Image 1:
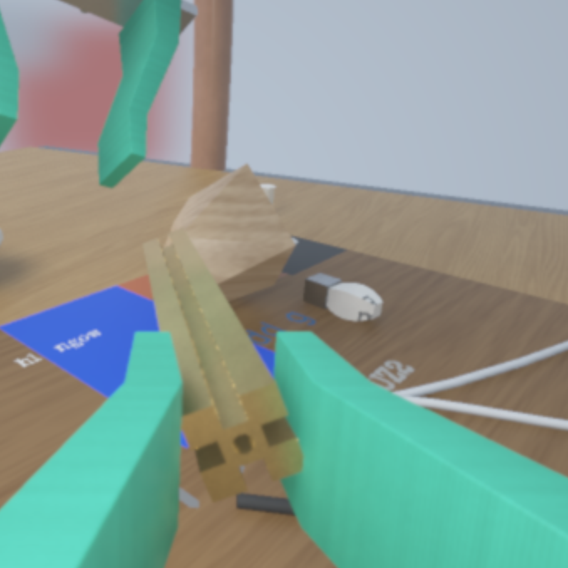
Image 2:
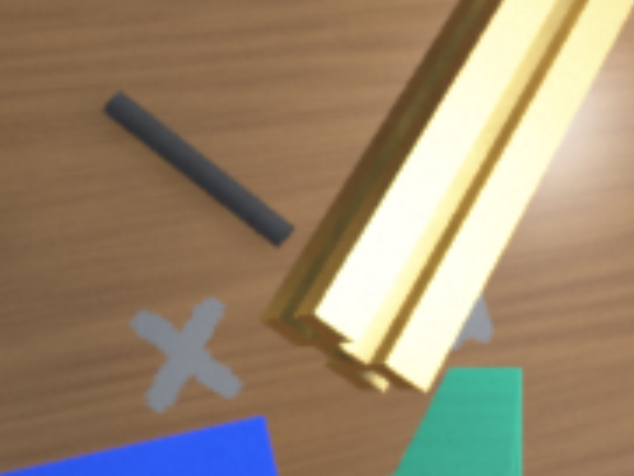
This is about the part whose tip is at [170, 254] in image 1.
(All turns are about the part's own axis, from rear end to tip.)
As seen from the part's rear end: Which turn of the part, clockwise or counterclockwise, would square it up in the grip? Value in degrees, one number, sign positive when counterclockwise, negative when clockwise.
-23
